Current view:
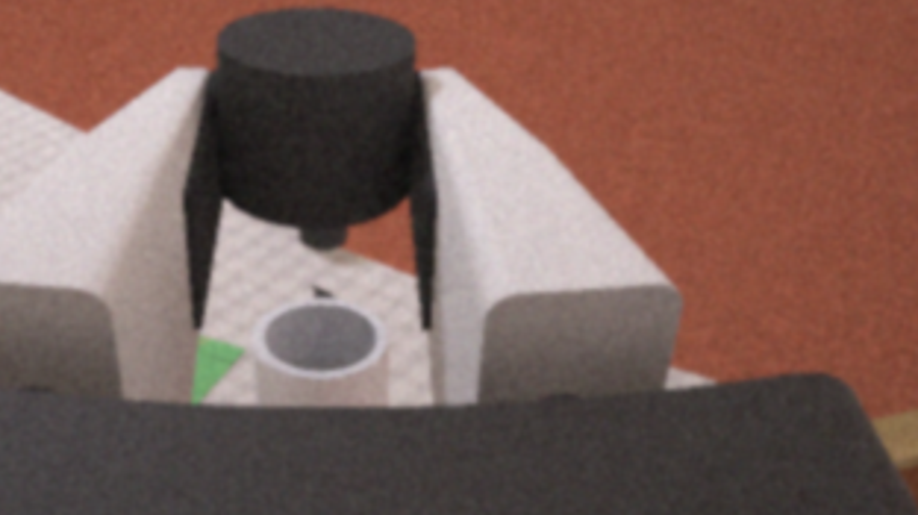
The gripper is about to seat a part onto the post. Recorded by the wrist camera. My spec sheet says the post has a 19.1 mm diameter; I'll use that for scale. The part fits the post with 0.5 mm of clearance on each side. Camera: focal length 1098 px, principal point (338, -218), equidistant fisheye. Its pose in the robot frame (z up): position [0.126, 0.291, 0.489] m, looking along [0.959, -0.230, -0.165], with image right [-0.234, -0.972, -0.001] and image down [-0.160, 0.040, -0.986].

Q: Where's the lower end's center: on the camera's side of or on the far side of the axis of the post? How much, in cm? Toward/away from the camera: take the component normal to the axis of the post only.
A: Camera's side, 0.9 cm

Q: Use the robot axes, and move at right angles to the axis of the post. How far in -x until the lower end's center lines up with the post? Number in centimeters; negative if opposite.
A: -0.8

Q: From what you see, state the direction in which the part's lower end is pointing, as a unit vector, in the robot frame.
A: [-0.05, 0.03, -1.00]

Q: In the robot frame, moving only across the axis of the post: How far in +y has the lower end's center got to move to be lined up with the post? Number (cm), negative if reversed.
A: -0.2
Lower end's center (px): (314, 184)
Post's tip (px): (320, 336)
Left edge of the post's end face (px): (251, 336)
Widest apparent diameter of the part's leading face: 191 px
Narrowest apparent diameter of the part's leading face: 86 px
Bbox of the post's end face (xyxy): [251, 297, 390, 379]
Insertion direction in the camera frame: [0.00, 0.99, 0.16]
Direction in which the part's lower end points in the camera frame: [-0.02, 0.99, 0.11]
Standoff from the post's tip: 3.0 cm
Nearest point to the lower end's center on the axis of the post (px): (318, 150)
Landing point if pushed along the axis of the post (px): (317, 375)
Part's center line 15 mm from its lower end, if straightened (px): (313, 72)
